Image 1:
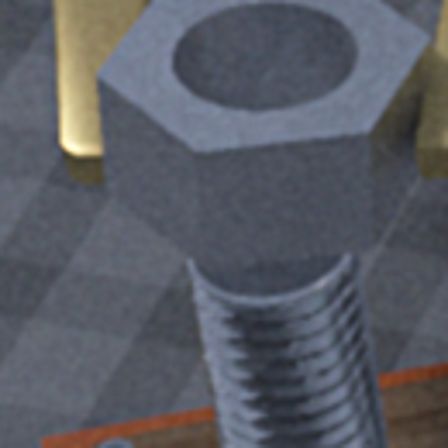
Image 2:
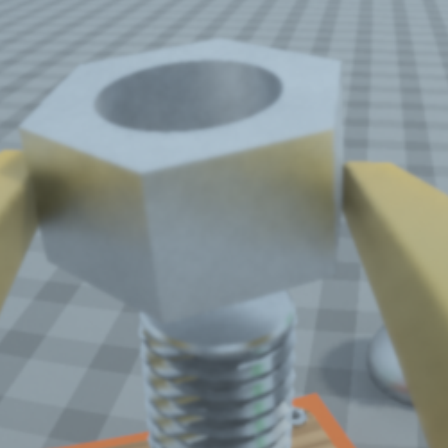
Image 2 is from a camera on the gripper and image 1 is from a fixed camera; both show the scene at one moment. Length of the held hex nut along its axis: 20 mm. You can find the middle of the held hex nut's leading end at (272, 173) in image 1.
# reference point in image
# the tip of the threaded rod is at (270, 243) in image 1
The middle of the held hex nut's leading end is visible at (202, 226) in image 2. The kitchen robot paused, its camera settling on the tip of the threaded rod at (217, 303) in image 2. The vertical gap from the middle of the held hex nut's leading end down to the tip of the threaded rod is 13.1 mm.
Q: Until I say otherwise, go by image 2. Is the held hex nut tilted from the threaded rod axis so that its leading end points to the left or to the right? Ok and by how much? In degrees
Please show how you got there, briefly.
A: Leading end at (202, 226)
20 mm back along its center line: (188, 95)
If it were straight, that would be at (198, 90)
The difference has a component of 9.8 px to the left
At about 7.68 px/mm, that's 9.8 / 7.68 = 1.3 mm
Its upper end leans asin(1.3 / 20) = 4° that way, so its leading end points to the right
So: right, 4°
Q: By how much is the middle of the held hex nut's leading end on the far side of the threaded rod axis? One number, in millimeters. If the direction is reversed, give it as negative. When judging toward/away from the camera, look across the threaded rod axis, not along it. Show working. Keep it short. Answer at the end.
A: Image 2: leading end at (202, 226), threaded rod at (217, 303)
Image 1: leading end at (272, 173), threaded rod at (270, 243)
Let g be the gap along the axis, d the offset away from image 2's camera, and s the offset to the right in image 2
s ≈ -1.8 mm
In image 2 it looks 10.9 mm out along the axis: 0.84 g + 0.55 d + 0.01 s = 10.9
In image 1 it looks 9.4 mm out along the axis: 0.74 g - 0.65 d + 0.19 s = 9.4
Solving: g = 13.1 mm, d = -0.1 mm
So: -0.1
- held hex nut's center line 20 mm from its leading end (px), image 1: (265, 58)
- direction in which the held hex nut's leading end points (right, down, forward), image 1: [-0.09, 0.82, 0.57]
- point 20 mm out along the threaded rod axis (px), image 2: (214, 181)
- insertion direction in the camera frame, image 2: [0.02, 0.96, 0.29]
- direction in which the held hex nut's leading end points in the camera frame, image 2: [0.09, 0.93, 0.36]
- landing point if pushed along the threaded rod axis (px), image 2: (204, 303)
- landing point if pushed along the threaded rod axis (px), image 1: (283, 243)
